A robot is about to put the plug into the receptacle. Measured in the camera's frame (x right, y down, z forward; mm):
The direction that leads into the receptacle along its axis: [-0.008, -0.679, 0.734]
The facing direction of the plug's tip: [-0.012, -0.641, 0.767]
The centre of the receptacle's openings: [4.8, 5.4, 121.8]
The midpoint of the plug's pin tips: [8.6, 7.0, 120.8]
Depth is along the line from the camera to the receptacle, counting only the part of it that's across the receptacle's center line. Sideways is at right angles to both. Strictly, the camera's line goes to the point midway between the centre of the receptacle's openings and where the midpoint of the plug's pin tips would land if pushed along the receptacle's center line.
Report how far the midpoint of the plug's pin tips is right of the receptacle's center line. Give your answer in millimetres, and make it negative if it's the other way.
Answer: 4
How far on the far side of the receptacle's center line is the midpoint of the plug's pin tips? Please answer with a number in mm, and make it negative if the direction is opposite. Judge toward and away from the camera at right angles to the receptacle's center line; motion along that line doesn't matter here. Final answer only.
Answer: 1
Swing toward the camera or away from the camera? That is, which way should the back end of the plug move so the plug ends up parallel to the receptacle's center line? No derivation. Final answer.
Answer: away
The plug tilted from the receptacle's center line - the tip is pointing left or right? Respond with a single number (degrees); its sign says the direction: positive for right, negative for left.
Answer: -0.5
